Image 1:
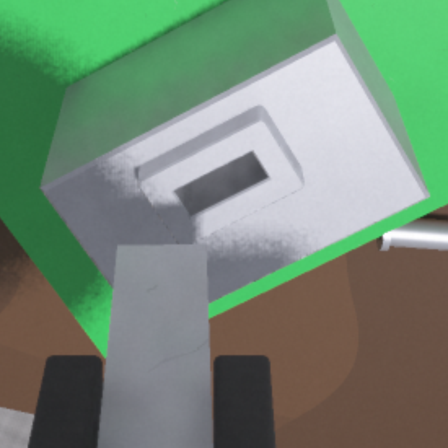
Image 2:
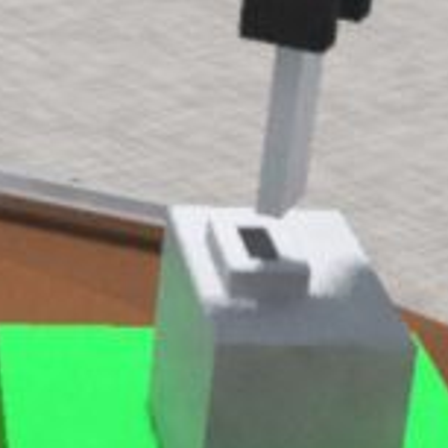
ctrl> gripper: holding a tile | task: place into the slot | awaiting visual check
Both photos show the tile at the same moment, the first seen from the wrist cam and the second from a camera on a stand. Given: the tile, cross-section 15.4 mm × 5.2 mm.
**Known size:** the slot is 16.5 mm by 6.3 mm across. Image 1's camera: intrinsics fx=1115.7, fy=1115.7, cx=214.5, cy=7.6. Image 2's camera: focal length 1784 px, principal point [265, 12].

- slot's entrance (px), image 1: [221, 185]
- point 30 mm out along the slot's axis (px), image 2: [275, 100]
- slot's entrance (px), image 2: [258, 241]

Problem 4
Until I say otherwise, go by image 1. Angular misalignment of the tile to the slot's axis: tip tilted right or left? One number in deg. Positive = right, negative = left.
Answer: -1
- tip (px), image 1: [162, 256]
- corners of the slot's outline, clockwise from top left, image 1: [173, 192], [252, 152], [268, 178], [190, 217]
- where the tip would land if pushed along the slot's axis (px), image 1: [164, 216]

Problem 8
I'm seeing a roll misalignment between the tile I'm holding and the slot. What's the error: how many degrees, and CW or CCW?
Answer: 30° CW

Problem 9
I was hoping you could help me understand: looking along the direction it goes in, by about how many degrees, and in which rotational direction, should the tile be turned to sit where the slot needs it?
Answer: 30° counterclockwise
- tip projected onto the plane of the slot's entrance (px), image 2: [272, 267]
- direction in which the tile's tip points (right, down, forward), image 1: [-0.03, -0.36, 0.93]
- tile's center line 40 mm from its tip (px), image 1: [157, 418]

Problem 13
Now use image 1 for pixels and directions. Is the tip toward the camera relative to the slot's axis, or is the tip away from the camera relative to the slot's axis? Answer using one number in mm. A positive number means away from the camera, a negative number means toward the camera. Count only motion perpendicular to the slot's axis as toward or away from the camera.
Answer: 6.7

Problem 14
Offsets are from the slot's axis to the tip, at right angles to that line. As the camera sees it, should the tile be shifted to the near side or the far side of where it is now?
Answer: the near side

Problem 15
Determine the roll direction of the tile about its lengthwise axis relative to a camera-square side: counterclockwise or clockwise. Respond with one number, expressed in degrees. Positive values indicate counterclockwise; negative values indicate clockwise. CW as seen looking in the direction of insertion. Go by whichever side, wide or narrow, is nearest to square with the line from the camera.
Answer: 3
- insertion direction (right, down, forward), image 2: [-0.11, 0.96, 0.27]
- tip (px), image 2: [280, 204]
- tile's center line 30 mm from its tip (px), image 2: [299, 55]

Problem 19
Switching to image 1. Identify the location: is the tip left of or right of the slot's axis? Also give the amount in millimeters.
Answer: left, 10.3 mm

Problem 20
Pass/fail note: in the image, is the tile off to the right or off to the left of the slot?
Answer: Off to the left
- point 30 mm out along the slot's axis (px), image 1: [223, 282]
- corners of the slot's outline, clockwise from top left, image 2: [235, 224], [265, 225], [282, 259], [250, 258]

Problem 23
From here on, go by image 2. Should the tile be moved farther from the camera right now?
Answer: Yes
